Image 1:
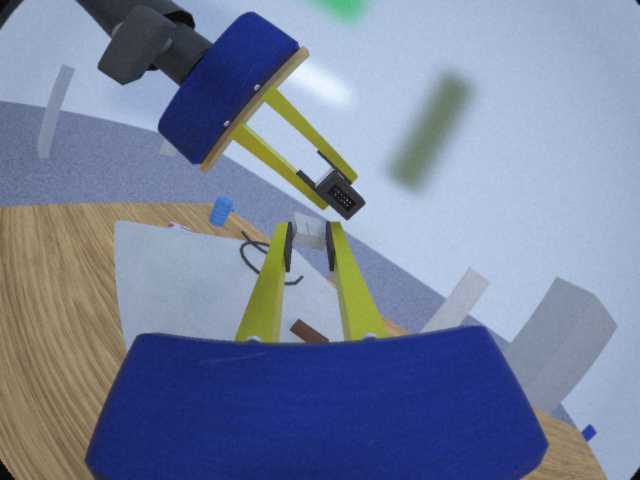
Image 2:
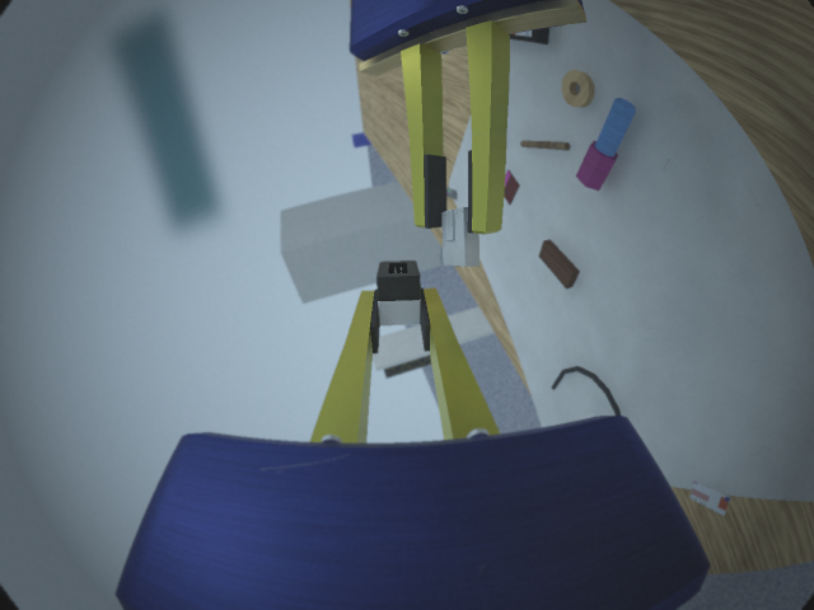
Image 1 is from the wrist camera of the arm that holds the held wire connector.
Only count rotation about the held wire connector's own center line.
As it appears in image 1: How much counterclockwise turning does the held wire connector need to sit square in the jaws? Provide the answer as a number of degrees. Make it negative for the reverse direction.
25
